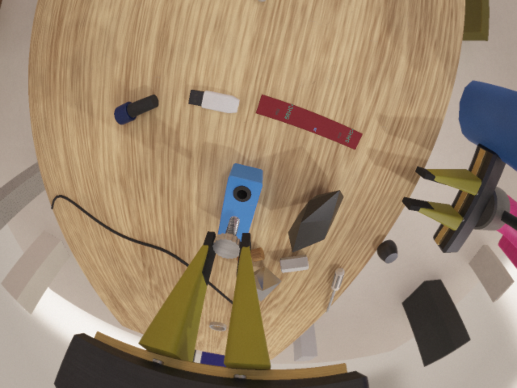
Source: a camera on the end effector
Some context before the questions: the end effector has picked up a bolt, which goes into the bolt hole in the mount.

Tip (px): (234, 219)
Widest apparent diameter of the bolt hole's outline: 11 px
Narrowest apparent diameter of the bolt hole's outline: 9 px
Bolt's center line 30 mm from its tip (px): (226, 248)
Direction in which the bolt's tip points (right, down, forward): [0.08, -0.51, 0.86]
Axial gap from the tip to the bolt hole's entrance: 18.3 mm
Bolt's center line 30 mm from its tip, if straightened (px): (228, 248)
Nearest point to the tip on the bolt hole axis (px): (239, 207)
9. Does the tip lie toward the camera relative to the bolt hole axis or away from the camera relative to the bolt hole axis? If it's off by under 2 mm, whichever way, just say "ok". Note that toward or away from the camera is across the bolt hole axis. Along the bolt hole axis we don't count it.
Away
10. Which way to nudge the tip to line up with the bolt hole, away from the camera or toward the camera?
Toward
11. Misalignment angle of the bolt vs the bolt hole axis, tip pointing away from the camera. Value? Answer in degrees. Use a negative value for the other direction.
-1
